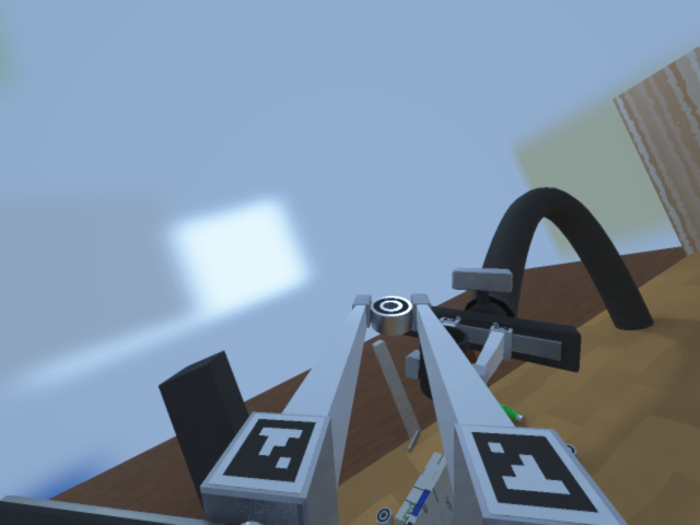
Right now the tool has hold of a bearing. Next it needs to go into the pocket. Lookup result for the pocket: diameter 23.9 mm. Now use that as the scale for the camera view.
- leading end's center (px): (391, 323)
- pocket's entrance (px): (443, 334)
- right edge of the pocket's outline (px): (464, 335)
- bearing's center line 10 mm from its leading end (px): (391, 307)
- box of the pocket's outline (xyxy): [422, 326, 465, 344]
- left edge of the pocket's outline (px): (422, 333)
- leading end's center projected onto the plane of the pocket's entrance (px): (392, 343)
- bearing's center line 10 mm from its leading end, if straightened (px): (390, 306)
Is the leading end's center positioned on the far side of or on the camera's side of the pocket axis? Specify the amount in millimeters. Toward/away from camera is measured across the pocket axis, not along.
15 mm to the camera's side
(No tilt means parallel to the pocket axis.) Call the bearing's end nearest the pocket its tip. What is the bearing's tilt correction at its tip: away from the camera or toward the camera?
The tip needs 8° toward the camera.
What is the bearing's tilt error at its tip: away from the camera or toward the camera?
The tip is off by 8° away from the camera.
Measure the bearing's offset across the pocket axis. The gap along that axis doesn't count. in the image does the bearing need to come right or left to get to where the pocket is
right
